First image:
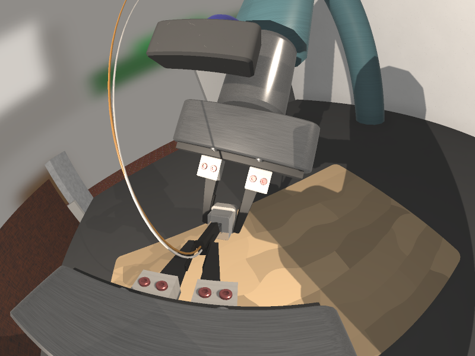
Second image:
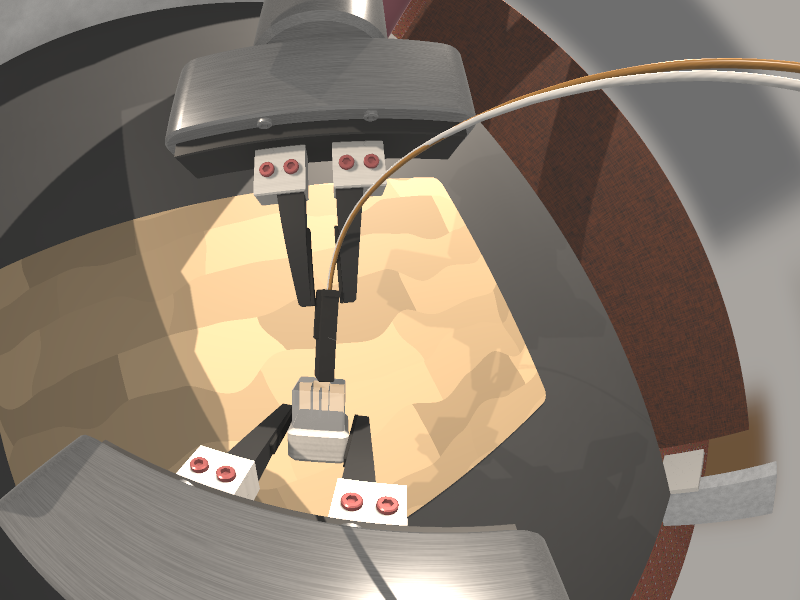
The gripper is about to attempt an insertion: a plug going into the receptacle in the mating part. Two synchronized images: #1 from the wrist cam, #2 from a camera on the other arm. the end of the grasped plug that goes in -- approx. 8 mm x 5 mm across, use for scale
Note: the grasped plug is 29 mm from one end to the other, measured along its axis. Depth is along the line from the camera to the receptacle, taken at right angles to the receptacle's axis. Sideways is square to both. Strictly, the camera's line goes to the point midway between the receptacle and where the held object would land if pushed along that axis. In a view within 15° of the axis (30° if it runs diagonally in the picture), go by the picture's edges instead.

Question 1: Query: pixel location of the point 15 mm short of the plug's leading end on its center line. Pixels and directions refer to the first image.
(208, 237)

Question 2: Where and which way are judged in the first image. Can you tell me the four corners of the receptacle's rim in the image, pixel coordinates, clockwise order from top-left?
(214, 222), (221, 223), (221, 233), (214, 232)

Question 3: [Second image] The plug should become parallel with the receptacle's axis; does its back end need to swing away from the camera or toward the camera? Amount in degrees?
0 deg

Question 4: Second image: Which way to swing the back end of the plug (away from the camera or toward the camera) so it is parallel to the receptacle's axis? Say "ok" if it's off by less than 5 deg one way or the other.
ok

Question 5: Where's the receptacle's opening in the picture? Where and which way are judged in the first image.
(217, 228)

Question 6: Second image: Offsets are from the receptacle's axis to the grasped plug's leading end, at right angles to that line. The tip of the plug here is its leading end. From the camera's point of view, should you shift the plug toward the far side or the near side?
The far side

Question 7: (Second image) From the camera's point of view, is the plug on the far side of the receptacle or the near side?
The near side

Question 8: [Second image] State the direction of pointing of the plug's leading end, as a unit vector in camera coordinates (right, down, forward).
[-0.07, 1.00, -0.03]

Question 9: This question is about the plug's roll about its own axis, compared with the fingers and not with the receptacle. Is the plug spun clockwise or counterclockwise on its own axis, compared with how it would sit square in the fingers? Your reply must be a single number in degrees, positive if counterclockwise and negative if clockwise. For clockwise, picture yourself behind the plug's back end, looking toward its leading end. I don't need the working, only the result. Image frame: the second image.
+13

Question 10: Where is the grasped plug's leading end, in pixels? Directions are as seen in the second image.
(324, 379)

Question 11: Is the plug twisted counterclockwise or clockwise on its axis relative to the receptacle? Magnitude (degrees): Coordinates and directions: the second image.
14 deg counterclockwise

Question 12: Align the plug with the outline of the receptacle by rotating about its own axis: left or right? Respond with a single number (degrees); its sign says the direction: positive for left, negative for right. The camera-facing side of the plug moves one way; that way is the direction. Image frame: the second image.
+14

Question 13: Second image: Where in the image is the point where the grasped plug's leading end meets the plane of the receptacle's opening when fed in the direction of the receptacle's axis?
(323, 385)

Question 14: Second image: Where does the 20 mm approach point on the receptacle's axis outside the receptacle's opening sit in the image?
(323, 323)

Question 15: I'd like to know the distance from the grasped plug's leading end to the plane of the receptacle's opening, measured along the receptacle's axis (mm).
2

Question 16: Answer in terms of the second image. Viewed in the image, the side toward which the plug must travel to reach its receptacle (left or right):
Left

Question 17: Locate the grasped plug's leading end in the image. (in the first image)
(215, 227)

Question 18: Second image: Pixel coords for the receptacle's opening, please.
(320, 384)

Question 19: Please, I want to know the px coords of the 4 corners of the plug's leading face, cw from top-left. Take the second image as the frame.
(314, 376), (329, 376), (334, 382), (318, 382)

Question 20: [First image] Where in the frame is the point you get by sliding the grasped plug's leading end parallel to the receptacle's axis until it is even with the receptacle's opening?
(216, 225)
